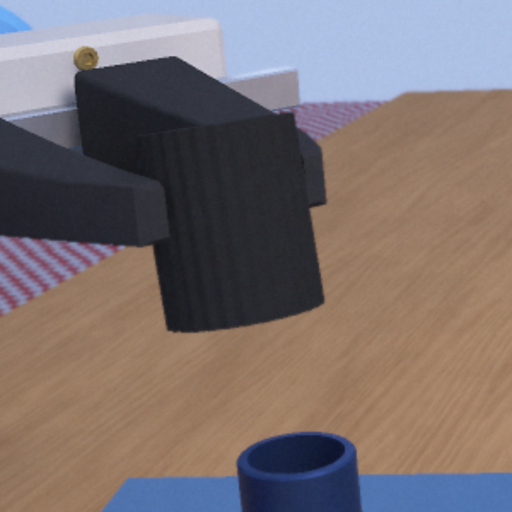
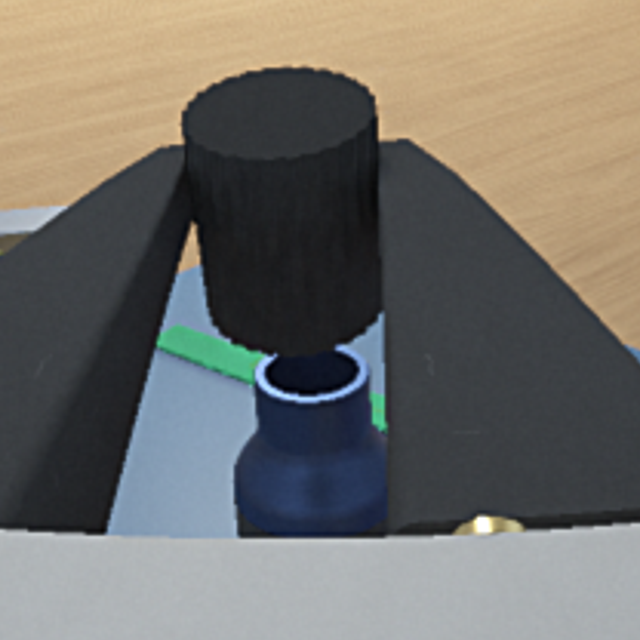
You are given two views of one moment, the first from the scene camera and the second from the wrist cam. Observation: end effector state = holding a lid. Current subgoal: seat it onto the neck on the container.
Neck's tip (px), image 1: [296, 453]
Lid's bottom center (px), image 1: [246, 314]
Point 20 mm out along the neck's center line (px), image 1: [282, 322]
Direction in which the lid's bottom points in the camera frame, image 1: [0.16, 0.99, 0.06]
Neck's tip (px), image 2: [311, 370]
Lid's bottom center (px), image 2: [296, 300]
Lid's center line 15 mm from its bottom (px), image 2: [287, 205]
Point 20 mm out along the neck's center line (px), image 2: [305, 251]
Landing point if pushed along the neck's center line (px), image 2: [303, 415]
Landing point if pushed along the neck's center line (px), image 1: [258, 430]
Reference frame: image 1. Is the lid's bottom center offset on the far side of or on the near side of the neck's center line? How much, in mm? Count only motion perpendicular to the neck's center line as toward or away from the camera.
Far side, 11 mm
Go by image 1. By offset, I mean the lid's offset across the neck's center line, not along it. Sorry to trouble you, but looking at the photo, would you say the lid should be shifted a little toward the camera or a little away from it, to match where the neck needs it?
toward
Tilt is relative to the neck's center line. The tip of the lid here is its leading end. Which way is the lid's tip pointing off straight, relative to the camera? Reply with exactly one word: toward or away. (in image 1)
toward
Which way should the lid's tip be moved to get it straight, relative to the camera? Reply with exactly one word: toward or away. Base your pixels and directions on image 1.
away
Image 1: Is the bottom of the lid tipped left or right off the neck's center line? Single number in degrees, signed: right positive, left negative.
3
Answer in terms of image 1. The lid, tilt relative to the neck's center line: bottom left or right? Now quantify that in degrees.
Right, 3 degrees
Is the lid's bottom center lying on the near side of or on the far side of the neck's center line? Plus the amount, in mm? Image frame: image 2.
Near side, 12 mm
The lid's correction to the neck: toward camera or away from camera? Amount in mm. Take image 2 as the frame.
Away from camera, 12 mm.
